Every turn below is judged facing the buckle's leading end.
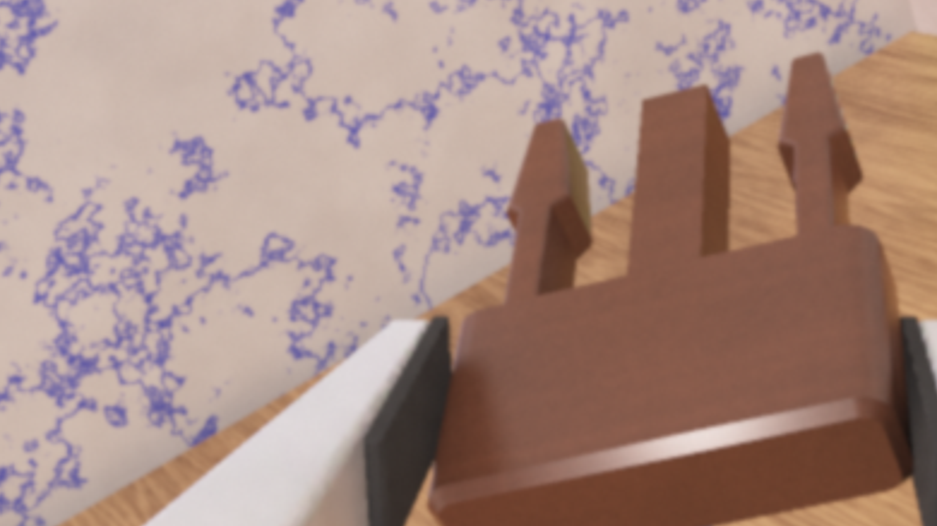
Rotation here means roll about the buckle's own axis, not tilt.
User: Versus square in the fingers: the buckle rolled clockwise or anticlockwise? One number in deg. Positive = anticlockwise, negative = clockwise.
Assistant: -17
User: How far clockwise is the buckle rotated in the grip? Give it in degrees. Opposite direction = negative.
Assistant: +17
